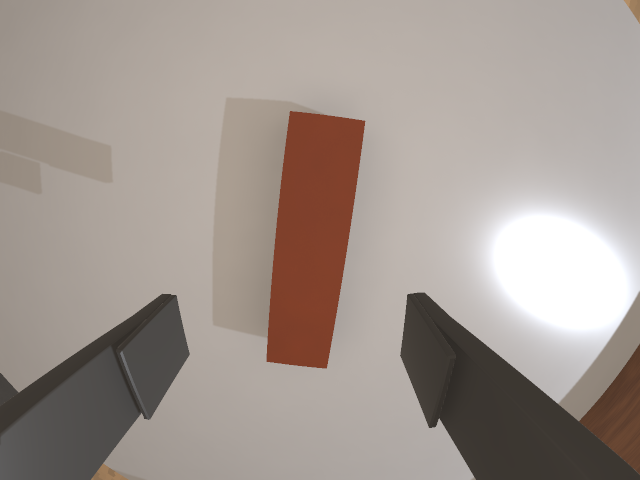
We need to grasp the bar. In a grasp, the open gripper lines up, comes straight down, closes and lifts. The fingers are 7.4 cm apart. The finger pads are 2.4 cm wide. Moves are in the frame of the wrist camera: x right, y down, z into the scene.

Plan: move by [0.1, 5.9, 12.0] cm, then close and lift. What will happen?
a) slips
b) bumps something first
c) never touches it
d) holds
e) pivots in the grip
d

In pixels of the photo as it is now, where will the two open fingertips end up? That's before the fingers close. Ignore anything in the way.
[260, 356] and [358, 355]

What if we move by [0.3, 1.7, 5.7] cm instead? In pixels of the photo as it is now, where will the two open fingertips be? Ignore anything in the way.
[238, 328] and [378, 326]

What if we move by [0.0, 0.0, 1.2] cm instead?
[196, 317] and [394, 317]
